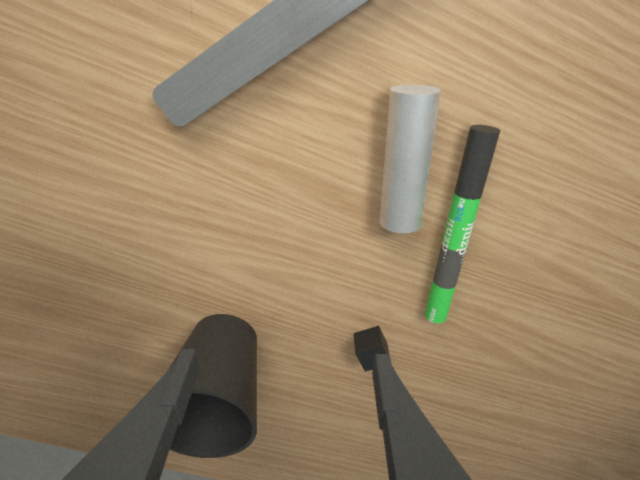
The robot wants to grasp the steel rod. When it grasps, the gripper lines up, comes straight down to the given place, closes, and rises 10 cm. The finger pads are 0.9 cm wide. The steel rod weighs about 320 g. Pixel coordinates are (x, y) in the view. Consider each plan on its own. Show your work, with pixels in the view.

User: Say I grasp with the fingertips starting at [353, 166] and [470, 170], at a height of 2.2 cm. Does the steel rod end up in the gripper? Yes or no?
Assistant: Way in: clear.
The fingers overlap it by 0.4 cm from their tips.
They meet a corner or a slope.
That's too steep for friction to hold.
Answer: No

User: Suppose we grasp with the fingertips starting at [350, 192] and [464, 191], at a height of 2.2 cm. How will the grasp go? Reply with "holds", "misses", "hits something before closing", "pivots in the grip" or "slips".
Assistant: Way in: clear.
The fingers overlap it by 0.4 cm from their tips.
They meet a corner or a slope.
That's too steep for friction to hold.
Answer: slips
